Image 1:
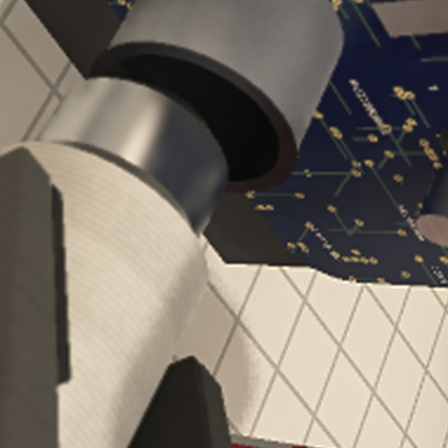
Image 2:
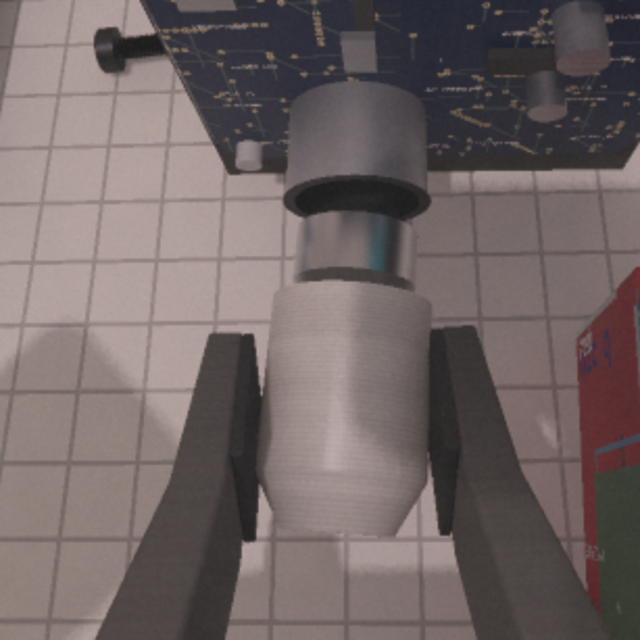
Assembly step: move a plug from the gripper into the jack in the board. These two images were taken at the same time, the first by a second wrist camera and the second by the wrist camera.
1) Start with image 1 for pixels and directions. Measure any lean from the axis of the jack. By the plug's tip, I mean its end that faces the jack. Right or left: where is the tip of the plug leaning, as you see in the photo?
right
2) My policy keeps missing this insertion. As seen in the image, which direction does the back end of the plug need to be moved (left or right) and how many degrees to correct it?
Right, 2 degrees
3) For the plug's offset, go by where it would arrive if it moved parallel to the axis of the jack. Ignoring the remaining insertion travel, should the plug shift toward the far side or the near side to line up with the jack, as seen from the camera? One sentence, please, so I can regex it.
It should shift toward the near side.
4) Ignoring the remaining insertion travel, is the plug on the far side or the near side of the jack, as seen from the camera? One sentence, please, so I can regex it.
It is on the far side.
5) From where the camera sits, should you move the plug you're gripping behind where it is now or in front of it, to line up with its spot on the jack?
In front
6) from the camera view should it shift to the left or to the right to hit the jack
to the right
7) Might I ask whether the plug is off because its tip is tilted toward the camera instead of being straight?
No
